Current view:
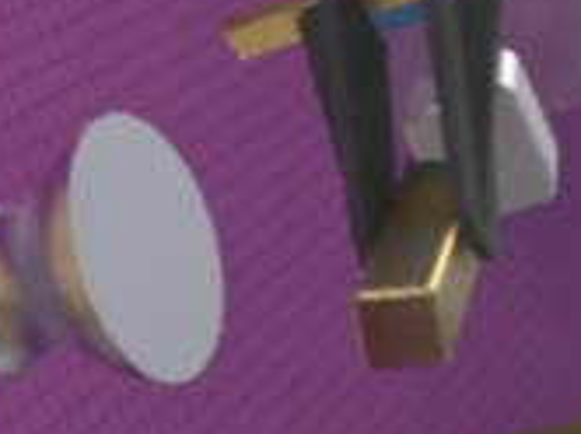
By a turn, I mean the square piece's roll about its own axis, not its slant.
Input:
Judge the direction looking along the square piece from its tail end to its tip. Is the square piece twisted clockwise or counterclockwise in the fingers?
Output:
Counterclockwise
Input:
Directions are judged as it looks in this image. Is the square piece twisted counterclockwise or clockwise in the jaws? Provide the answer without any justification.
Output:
Clockwise
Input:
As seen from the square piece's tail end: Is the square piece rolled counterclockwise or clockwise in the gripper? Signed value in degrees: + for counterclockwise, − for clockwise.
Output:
13
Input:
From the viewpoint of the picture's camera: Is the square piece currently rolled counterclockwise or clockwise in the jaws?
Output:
Clockwise
